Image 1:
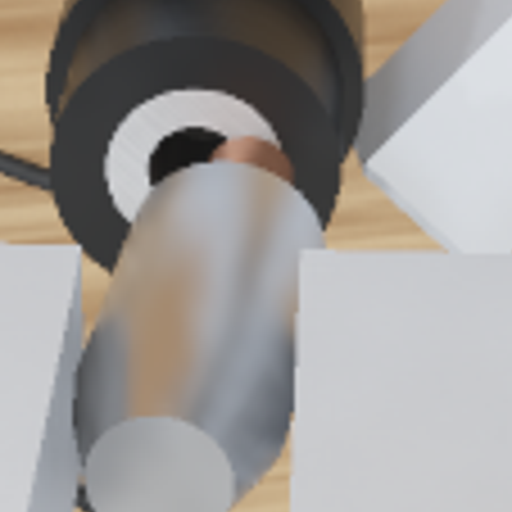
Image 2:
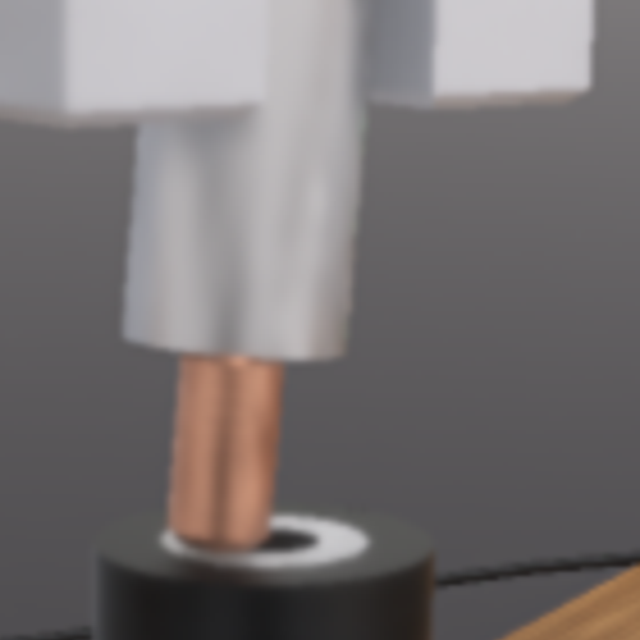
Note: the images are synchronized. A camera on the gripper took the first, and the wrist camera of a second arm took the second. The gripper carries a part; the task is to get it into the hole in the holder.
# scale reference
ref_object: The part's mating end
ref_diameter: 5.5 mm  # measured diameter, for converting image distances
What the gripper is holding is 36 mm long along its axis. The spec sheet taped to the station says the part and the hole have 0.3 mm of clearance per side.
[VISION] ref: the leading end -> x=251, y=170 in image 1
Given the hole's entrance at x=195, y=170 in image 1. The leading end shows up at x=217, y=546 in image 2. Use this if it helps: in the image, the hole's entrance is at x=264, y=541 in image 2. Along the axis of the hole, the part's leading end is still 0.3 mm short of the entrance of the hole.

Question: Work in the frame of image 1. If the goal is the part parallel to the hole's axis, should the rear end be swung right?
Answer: yes

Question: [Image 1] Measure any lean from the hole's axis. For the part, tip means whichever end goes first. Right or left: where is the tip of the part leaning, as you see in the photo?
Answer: right

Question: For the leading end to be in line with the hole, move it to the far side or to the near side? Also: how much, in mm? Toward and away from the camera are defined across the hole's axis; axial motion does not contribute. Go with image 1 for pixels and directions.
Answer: 0.5 mm to the far side

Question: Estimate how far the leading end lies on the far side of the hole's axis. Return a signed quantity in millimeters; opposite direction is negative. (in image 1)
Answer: -0.5
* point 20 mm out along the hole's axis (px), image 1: x=175, y=325
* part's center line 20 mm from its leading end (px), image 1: x=205, y=325
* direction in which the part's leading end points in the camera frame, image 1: [0.04, -0.34, 0.94]
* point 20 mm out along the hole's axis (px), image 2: x=270, y=178
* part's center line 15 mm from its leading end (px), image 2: x=240, y=269
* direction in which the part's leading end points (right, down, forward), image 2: [-0.09, 0.99, 0.10]
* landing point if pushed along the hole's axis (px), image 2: x=217, y=552
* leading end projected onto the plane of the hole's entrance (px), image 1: x=252, y=167

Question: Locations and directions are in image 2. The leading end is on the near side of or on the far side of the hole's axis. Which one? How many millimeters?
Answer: 2.5 mm to the near side

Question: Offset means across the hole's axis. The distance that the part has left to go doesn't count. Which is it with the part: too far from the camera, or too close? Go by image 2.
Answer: Too close to the camera, 2.5 mm.
